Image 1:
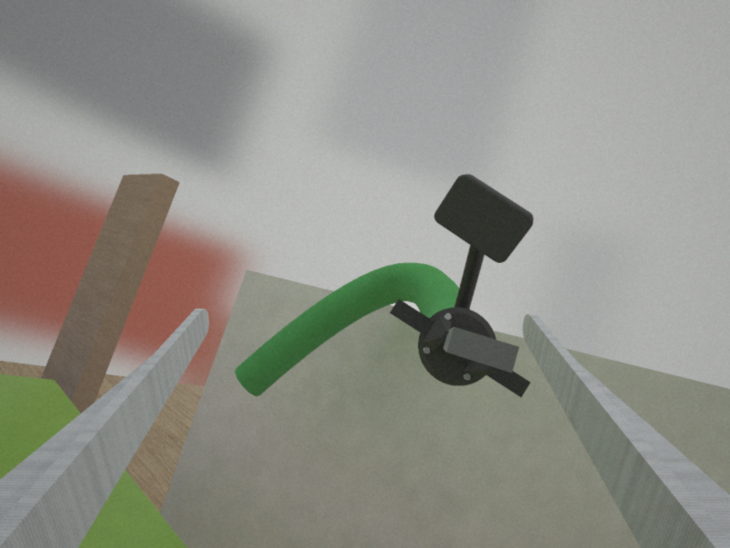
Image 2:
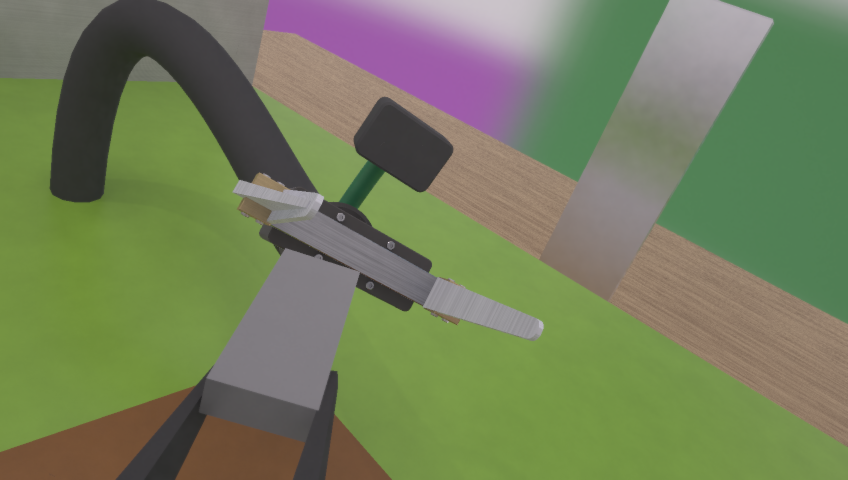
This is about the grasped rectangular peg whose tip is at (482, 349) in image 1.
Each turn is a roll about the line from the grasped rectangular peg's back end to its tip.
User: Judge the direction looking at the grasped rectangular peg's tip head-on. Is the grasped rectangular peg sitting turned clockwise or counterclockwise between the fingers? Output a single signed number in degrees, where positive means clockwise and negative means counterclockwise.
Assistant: -16
